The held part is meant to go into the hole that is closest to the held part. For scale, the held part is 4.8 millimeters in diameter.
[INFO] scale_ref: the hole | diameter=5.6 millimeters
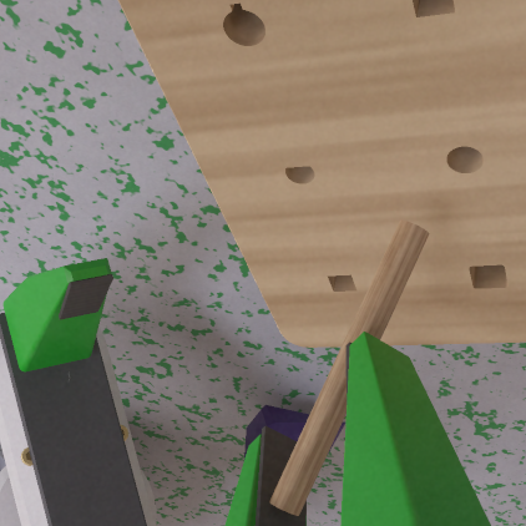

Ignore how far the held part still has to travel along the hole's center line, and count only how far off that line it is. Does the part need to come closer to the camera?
Yes.
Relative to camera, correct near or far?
Near
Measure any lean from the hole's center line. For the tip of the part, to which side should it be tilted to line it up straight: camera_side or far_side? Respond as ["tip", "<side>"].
["tip", "far_side"]
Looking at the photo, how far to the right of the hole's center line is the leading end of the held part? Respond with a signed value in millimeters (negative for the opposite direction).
-6.2
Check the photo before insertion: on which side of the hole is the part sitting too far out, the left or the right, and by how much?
The left, 6.2 mm
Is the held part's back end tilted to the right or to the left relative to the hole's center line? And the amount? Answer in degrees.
17° left
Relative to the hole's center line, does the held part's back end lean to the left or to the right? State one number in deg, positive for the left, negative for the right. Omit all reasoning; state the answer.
+17
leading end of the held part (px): (414, 227)
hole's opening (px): (465, 160)
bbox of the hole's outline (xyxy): [446, 146, 483, 173]
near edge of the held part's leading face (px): (412, 223)
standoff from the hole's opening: 12.5 mm
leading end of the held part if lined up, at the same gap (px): (458, 221)
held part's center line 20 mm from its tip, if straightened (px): (398, 337)
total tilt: 34°
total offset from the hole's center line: 6.6 mm
